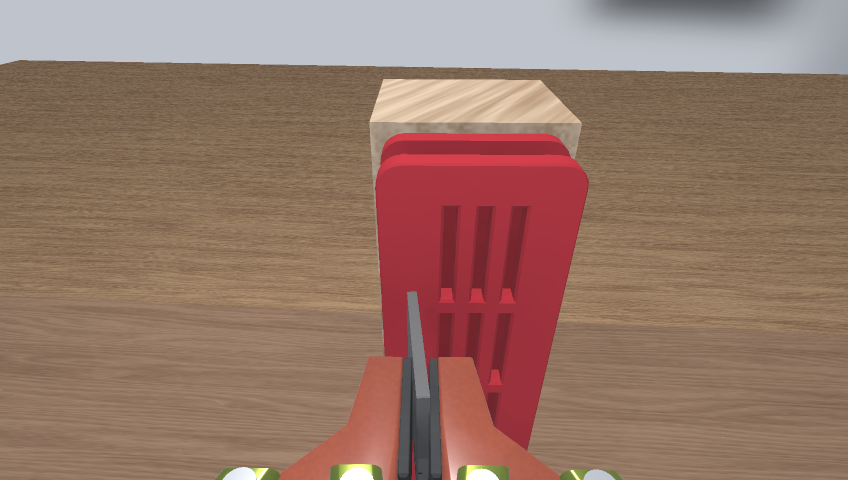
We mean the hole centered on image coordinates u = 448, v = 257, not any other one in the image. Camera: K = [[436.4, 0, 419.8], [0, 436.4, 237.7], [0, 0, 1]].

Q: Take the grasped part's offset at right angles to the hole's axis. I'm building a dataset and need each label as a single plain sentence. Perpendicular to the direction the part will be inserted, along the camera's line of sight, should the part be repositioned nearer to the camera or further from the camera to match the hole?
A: It should be repositioned nearer to the camera.
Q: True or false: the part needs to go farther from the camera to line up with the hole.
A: False
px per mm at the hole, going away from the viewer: 3.7
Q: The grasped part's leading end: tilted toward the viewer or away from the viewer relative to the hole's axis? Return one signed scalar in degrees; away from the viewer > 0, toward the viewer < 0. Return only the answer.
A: 9
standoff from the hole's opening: 5.9 mm
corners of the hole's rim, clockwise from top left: (444, 208), (458, 208), (452, 301), (440, 301)
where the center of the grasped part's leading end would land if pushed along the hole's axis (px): (412, 318)
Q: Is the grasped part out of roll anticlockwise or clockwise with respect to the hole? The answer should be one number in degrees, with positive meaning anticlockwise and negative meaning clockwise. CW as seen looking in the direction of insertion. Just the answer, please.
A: 0
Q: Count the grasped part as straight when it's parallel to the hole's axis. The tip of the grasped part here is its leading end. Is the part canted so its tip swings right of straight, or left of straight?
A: Left
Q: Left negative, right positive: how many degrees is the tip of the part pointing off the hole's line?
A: -5°
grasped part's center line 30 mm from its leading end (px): (422, 443)
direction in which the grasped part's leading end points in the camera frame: [-0.07, -0.39, 0.92]
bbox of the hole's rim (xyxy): [440, 208, 458, 301]
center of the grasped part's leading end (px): (412, 336)
